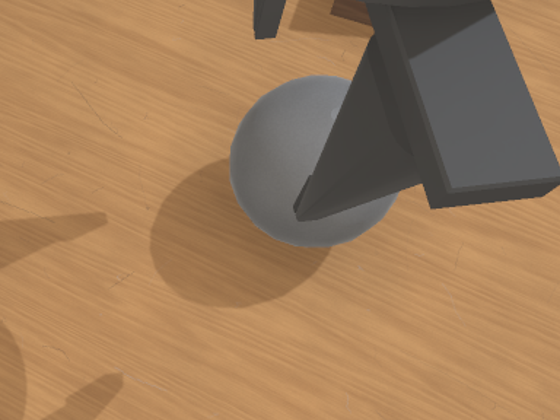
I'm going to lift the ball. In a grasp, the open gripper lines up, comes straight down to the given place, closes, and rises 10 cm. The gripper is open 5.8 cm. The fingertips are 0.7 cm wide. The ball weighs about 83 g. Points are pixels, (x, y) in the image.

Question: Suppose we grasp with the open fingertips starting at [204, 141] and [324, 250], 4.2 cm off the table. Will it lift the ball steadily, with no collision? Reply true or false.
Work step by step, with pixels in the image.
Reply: Way in: clear.
The fingers overlap it by 1.0 cm from their tips.
They meet a corner or a slope.
That's too steep for friction to hold.
Answer: false
